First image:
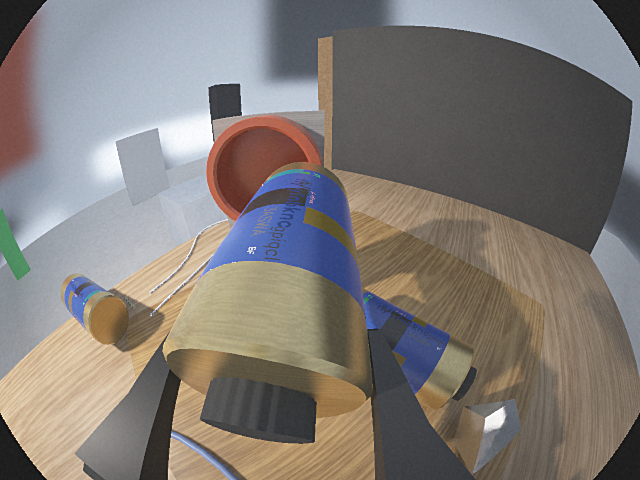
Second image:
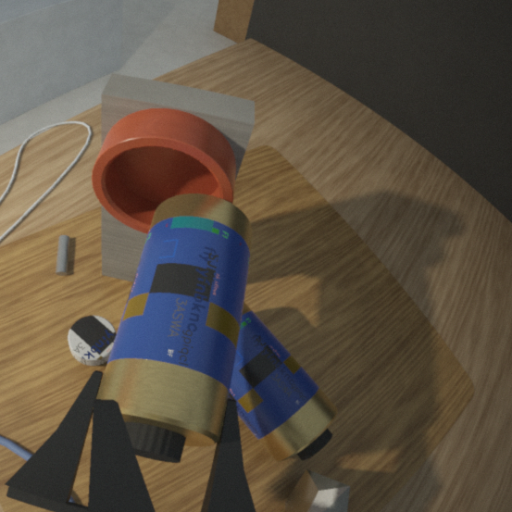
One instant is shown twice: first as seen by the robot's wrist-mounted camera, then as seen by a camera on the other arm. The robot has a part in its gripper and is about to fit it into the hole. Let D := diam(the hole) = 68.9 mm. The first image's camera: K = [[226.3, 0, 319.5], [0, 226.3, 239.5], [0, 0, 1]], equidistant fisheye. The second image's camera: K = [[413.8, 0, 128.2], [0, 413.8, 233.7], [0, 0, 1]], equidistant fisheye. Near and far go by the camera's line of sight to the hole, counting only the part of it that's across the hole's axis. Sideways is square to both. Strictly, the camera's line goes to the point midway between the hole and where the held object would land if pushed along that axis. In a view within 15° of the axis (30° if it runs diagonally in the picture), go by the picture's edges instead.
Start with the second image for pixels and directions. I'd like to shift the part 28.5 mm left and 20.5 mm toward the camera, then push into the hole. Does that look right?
No. Tilt the part's tail end 2° right, pivoting on its leading end. Then make that move, and guide it straight in.
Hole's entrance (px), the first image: (261,178)
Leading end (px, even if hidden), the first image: (303,204)
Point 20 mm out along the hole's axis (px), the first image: (253,188)
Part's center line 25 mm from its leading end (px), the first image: (299,221)
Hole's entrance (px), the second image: (160,193)
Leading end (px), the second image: (202,226)
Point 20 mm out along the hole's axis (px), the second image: (154,219)
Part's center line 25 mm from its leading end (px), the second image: (195,259)
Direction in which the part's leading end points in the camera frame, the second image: [0.27, -0.78, 0.57]
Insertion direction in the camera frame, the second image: [0.23, -0.78, 0.58]
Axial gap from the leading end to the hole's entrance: 1.3 mm
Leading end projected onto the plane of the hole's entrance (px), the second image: (203,224)
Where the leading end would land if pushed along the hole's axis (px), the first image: (303,203)
